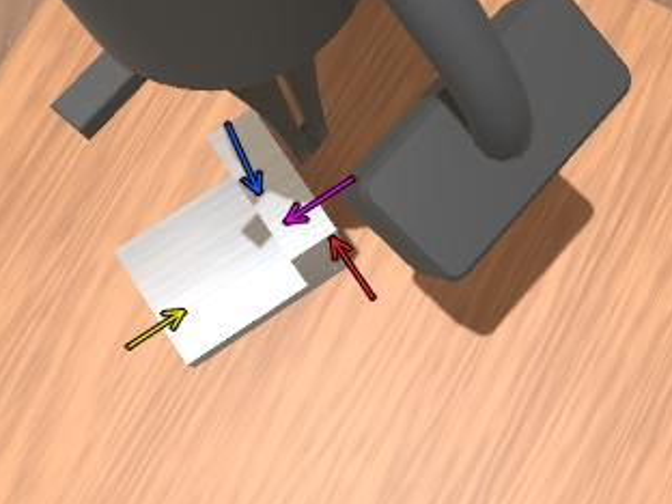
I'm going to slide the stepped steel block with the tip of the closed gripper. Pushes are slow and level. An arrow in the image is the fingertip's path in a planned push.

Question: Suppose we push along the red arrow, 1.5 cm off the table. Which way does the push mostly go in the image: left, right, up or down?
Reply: up

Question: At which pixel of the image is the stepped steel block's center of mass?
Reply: (256, 231)

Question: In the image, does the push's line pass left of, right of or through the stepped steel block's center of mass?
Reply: Right of it

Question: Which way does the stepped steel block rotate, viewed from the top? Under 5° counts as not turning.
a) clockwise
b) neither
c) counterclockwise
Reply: c
